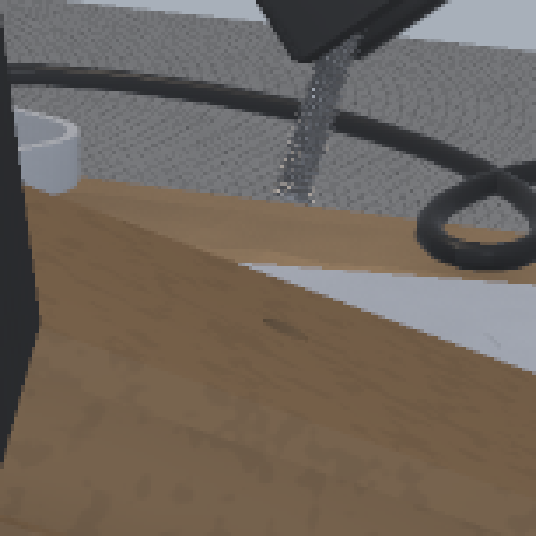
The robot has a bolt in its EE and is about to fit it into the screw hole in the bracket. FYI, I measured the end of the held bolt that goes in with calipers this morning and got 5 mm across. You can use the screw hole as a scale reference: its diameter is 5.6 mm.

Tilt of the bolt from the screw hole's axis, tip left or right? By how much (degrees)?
7° right

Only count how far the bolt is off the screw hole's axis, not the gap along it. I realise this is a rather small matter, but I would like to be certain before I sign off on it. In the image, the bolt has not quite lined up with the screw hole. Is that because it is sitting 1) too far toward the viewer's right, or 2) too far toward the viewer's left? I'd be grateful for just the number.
2
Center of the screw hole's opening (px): (286, 329)
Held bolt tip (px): (290, 198)
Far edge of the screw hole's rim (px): (288, 324)
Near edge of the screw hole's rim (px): (284, 334)
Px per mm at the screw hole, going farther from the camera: 1.9
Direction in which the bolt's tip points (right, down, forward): [-0.30, 0.95, 0.02]
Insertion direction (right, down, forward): [-0.41, 0.91, 0.10]
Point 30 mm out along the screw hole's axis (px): (397, 80)
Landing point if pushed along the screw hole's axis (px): (240, 311)
